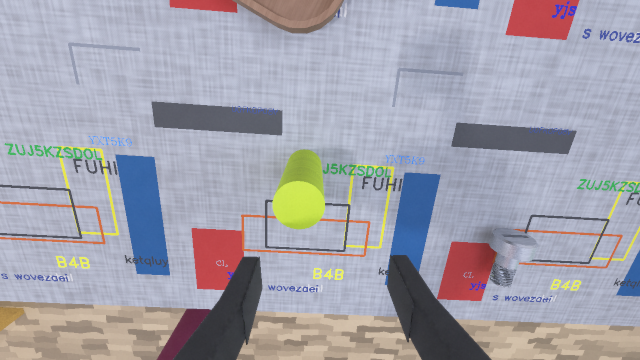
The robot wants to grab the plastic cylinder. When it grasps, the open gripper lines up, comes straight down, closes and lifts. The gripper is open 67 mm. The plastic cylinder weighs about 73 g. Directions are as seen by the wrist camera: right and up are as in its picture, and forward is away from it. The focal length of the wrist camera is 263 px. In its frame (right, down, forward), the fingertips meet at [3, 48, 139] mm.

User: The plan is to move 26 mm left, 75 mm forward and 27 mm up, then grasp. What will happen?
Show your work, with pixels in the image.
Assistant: Open fingertips: [250, 206] and [332, 206]
Their height above the table: 51 mm
Way in: clear.
The fingers overlap it by 43 mm from their tips.
They only catch its edge, so the first finger pushes it aside.
Answer: A finger catches its edge, and pushes it aside.

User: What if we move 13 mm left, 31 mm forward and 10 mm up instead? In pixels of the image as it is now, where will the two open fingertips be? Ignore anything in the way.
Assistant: [251, 240] and [355, 239]

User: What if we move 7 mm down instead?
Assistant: [261, 285] and [388, 284]
